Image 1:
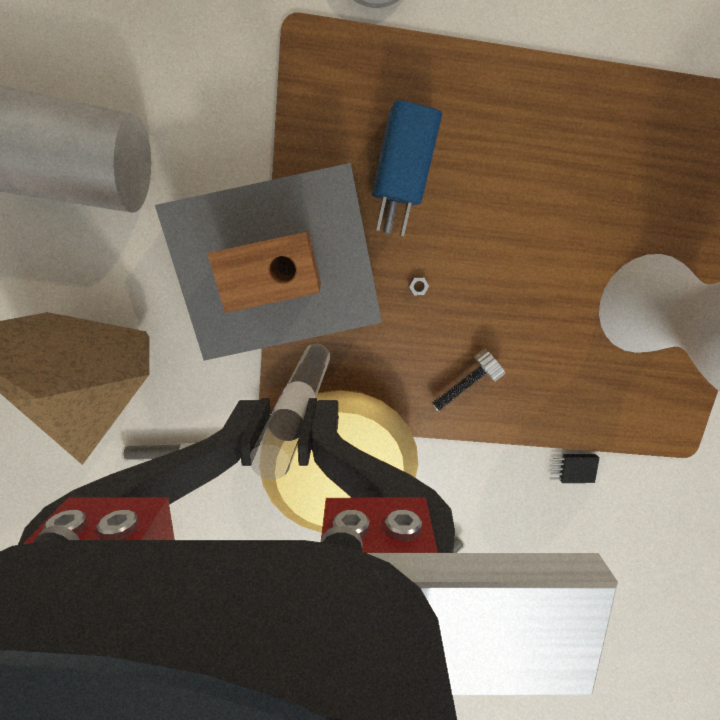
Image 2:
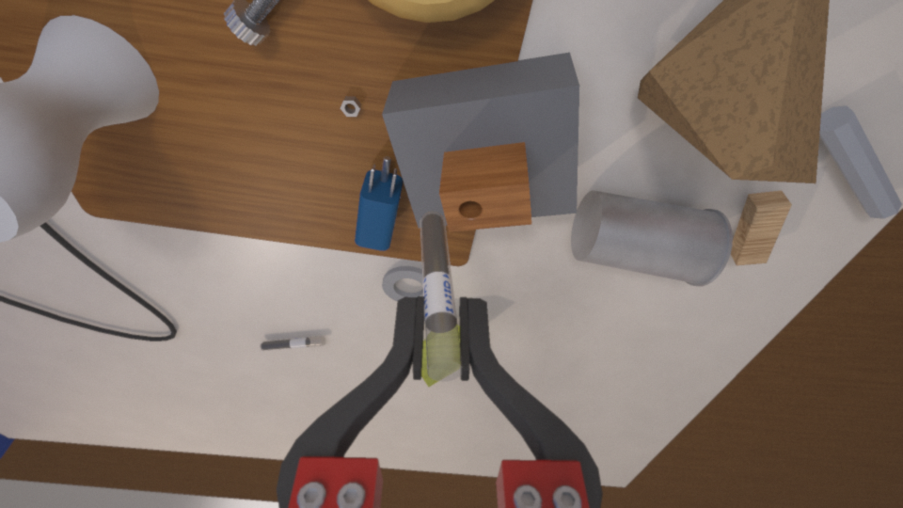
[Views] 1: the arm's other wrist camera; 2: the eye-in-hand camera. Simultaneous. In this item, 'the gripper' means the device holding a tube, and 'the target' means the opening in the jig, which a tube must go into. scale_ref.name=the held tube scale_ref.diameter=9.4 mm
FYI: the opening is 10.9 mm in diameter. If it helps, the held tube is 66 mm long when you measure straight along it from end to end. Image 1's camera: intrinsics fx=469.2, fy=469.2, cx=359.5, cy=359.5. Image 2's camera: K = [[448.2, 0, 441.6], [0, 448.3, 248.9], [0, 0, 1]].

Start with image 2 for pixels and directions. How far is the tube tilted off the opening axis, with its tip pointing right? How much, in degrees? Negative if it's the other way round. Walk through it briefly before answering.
Tip at x=432, y=220
50 mm back along its center line: x=441, y=323
If it were straight, that would be at x=417, y=333
The difference has a component of 22.9 px right
At about 3.39 px/mm, that's 22.9 / 3.39 = 6.8 mm
Its tail end leans asin(6.8 / 50) = 8° that way, so its tip points left
=> -8
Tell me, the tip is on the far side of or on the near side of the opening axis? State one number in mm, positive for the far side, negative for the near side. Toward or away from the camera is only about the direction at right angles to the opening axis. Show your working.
Tip at x=432, y=220, opening at x=470, y=210
Gap along the axis ≈ 36.8 mm
Pushed straight in, it lands at x=439, y=162
Its miss has a component of 45.5 px to the near side
Scale that way ≈ 1.74 px/mm
Offset = 45.5 / 1.74 = 26.1 mm
=> -26.1
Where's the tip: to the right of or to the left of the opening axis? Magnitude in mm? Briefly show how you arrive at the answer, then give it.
Tip at x=432, y=220, opening at x=470, y=210
Gap along the axis ≈ 36.8 mm
Pushed straight in, it lands at x=439, y=162
Its miss has a component of 34.5 px left
Scale that way ≈ 2.21 px/mm
Offset = 34.5 / 2.21 = 15.6 mm
=> left, 15.6 mm
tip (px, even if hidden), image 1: x=317, y=354
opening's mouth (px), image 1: x=282, y=269
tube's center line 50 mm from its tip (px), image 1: x=286, y=425
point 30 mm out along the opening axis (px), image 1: x=274, y=277
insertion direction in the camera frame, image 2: [0.07, -0.72, 0.69]
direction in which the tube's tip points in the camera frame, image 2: [-0.07, -0.65, 0.76]
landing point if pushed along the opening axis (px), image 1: x=319, y=332
